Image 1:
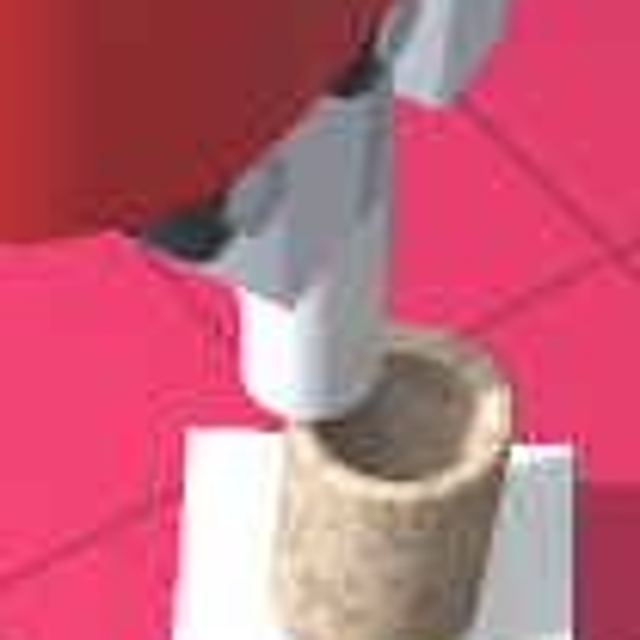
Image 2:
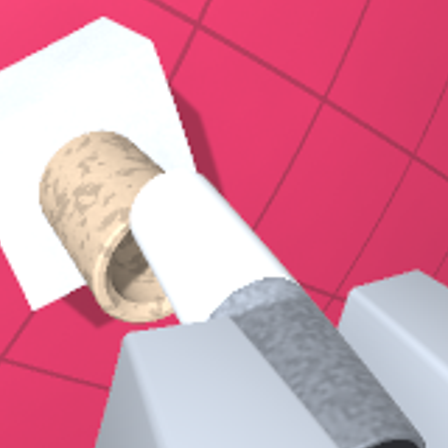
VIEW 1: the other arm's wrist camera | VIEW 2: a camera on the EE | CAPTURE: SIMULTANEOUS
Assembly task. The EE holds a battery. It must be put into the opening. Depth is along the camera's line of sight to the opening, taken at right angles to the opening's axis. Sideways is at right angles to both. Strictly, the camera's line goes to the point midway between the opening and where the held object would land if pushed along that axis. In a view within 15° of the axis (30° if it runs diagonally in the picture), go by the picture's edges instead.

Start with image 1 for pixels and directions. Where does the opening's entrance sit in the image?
(402, 407)

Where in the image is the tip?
(311, 362)

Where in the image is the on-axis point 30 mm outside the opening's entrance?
(445, 122)

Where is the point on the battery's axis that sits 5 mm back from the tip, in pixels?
(311, 326)

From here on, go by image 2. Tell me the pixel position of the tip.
(172, 211)

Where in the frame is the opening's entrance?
(160, 265)

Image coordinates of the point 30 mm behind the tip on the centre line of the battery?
(282, 372)

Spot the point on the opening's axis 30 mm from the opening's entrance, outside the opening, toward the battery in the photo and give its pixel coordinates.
(292, 428)

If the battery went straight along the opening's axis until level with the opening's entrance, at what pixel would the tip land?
(169, 208)

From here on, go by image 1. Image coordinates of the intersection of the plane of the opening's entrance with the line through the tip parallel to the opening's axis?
(310, 369)

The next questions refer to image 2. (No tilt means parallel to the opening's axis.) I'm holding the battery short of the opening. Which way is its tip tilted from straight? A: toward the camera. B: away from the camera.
B

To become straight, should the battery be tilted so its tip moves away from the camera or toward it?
It should be tilted so its tip moves toward the camera.

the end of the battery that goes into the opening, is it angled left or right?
right

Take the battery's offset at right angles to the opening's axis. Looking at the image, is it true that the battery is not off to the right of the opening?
No

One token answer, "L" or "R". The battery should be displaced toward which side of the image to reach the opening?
L

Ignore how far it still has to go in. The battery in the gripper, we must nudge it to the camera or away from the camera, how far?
Away from the camera, 5.6 mm.

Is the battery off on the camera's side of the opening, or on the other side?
the camera's side
